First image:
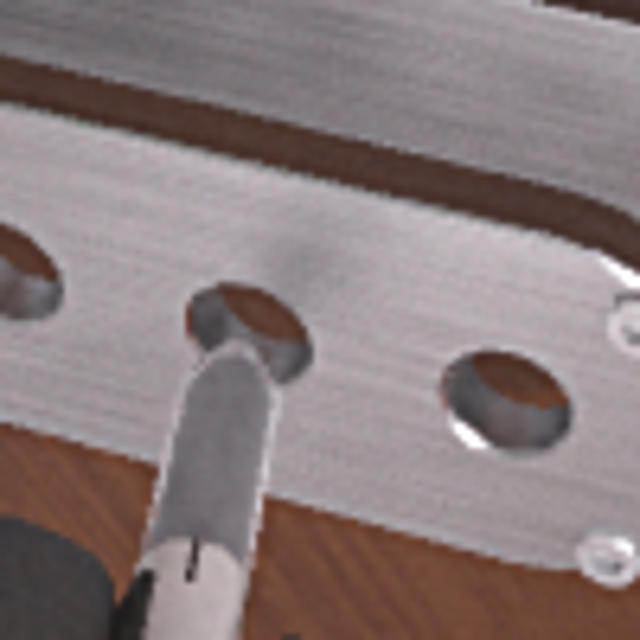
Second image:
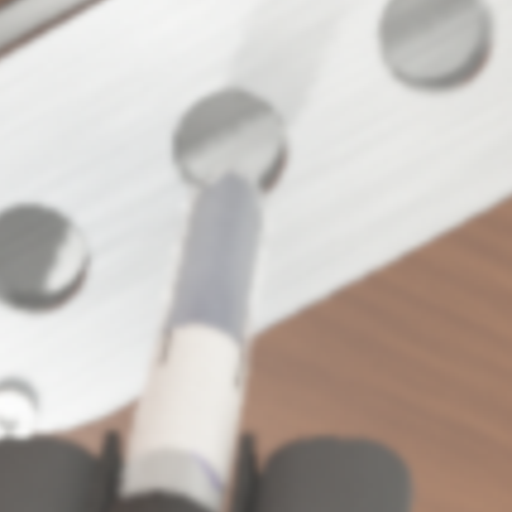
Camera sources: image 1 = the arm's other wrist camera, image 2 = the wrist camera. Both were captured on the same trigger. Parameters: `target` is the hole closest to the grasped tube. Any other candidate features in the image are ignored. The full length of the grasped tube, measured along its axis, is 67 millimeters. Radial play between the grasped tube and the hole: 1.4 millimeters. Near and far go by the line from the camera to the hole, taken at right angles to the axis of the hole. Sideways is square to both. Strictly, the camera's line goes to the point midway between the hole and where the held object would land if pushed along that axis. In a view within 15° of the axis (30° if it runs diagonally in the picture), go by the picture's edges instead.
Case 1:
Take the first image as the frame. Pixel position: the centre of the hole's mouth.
[248, 338]
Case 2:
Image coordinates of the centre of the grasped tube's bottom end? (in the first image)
[239, 348]
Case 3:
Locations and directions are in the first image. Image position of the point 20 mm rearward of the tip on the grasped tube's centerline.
[211, 484]
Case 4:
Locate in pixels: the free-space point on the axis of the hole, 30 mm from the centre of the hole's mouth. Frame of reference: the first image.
[107, 577]
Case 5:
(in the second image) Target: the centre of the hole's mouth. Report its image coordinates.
[230, 149]
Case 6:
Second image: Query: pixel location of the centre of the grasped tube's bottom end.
[236, 170]
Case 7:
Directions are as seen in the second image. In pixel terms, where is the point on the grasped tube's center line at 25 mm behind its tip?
[208, 313]
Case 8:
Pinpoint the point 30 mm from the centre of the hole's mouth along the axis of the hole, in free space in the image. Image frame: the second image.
[248, 232]
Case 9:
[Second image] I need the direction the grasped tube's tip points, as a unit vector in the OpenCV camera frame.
[0.08, -0.65, 0.76]
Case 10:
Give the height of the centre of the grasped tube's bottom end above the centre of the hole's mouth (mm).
3
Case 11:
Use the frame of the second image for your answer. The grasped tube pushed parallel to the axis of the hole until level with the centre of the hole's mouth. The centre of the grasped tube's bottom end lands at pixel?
[234, 162]
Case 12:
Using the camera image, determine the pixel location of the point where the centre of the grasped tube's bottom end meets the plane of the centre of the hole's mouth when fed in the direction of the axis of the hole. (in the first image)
[251, 326]
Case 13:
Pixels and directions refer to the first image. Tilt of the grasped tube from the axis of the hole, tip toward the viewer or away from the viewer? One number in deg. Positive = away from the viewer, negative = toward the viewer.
15.6
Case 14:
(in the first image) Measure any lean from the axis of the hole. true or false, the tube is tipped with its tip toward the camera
false
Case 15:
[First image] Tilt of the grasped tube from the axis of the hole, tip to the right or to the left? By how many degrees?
10.3 degrees left
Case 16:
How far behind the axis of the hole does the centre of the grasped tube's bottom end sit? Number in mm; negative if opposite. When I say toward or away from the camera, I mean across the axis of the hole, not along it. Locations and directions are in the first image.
-1
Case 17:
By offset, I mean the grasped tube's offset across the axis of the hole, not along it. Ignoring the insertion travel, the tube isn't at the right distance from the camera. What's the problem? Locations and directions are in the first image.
It's too close to the camera.
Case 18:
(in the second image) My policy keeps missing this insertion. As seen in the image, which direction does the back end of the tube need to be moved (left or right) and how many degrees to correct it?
Right, 9.0 degrees
